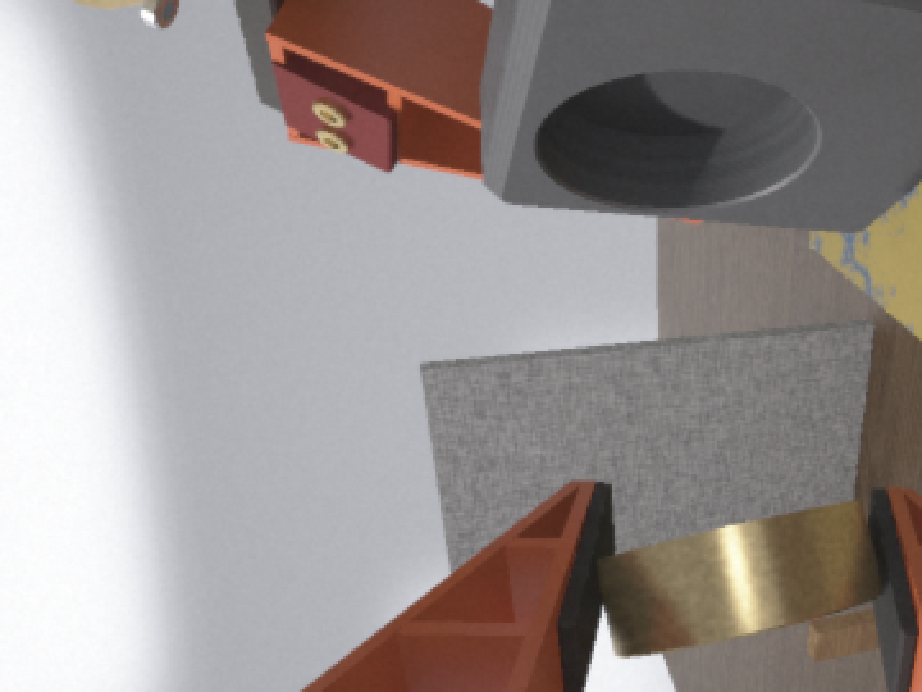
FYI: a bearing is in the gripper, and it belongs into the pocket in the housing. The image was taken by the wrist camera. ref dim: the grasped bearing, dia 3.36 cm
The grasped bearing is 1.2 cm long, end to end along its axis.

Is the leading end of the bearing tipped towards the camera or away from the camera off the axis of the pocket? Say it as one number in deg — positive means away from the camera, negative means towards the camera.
-2
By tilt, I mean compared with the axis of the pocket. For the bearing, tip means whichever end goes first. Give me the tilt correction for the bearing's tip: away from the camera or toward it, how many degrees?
Away from the camera, 2°
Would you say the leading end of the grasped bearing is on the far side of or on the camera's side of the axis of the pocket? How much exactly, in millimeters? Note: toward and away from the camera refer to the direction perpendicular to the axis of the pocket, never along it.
Far side, 9.8 mm
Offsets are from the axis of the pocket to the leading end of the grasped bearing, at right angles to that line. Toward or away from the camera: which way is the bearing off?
Away from the camera
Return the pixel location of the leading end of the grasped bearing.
(729, 531)
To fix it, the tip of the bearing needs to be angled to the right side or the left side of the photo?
It needs to be angled to the right side.
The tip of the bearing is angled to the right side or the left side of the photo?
It is angled to the left side.
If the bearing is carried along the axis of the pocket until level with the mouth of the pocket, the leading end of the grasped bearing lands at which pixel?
(704, 186)
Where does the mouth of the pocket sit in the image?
(679, 152)
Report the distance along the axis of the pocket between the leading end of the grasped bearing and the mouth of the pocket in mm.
46.2 mm
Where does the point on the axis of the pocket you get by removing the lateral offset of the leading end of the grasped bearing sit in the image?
(705, 527)
